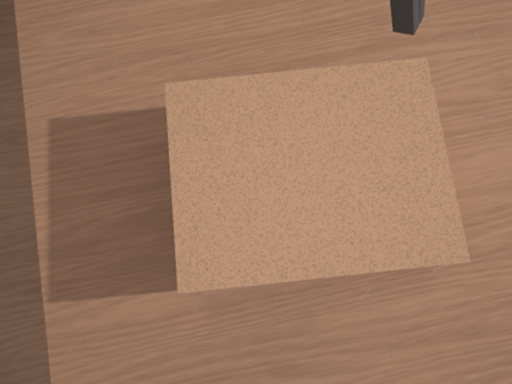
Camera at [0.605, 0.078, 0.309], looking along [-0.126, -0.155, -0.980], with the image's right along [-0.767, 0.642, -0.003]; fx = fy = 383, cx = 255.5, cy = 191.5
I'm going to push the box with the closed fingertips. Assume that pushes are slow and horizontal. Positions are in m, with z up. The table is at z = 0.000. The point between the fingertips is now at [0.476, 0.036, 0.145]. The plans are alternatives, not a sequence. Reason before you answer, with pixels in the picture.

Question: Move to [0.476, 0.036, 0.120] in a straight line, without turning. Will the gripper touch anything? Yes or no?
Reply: Path of the gripper's tip: [408, 23] to [390, 53]
Height above the table: 0.145 m to 0.120 m
Nothing is in the way.
Answer: No

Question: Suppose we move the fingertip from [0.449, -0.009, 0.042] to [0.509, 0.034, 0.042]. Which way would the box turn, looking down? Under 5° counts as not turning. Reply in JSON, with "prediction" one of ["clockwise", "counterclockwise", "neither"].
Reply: Center of mass: [304, 178]
Path: [340, 48] to [319, 137]
Looking along the push, its line passes 0.002 m left of the center of mass.
That leaves almost no lever to turn it.
Answer: {"prediction": "neither"}

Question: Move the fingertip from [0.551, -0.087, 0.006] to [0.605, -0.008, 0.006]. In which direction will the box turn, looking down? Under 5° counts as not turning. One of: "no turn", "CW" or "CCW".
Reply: Center of mass: [304, 178]
Path: [181, 78] to [189, 186]
Looking along the push, its line passes 0.090 m right of the center of mass.
Pushing on the right turns it counterclockwise.
Answer: CCW

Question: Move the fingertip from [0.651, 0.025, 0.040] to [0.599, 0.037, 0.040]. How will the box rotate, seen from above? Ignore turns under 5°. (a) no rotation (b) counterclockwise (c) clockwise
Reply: Center of mass: [304, 178]
Path: [157, 252] to [226, 219]
Looking along the push, its line passes 0.004 m right of the center of mass.
That leaves almost no lever to turn it.
Answer: a

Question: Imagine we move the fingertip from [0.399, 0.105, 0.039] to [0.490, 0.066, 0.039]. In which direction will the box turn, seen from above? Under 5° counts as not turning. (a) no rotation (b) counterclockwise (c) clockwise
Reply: Center of mass: [304, 178]
Path: [492, 117] to [367, 154]
Looking along the push, its line passes 0.002 m right of the center of mass.
That leaves almost no lever to turn it.
Answer: a

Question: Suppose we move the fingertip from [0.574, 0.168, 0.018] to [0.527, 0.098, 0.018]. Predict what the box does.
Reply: Center of mass: [304, 178]
Path: [371, 340] to [353, 224]
Looking along the push, its line passes 0.034 m right of the center of mass.
Pushing on the right turns it counterclockwise.
Answer: It slides, and turns counterclockwise by about 20° (seen from above).

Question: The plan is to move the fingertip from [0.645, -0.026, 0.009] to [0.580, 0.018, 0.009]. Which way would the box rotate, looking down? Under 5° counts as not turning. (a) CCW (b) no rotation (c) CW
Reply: Center of mass: [304, 178]
Path: [135, 201] to [233, 191]
The line of the push goes through the center of mass.
That leaves almost no lever to turn it.
Answer: b
